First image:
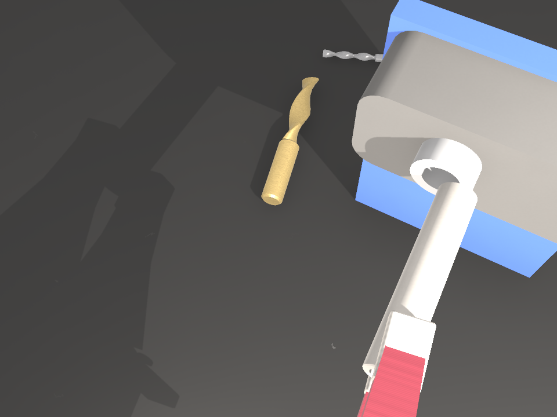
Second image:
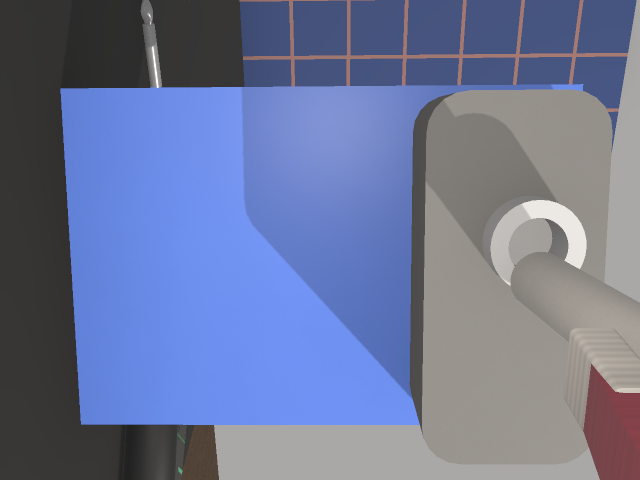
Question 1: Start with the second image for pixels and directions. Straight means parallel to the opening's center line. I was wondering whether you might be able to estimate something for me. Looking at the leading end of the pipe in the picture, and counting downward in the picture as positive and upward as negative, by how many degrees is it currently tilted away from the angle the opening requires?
-2°

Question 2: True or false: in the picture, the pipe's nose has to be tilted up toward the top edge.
False

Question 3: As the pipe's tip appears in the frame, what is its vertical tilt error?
Tip tilted up

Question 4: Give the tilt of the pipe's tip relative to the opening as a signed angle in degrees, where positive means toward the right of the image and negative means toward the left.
-4°

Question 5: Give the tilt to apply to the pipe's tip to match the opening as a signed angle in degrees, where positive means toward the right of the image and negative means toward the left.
+4°

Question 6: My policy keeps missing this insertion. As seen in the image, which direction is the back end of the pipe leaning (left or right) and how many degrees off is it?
Right, 4 degrees

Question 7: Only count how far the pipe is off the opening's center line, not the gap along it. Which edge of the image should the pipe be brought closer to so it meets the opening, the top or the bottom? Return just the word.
top

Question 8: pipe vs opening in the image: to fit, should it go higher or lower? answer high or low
high

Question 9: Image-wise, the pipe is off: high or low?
Low
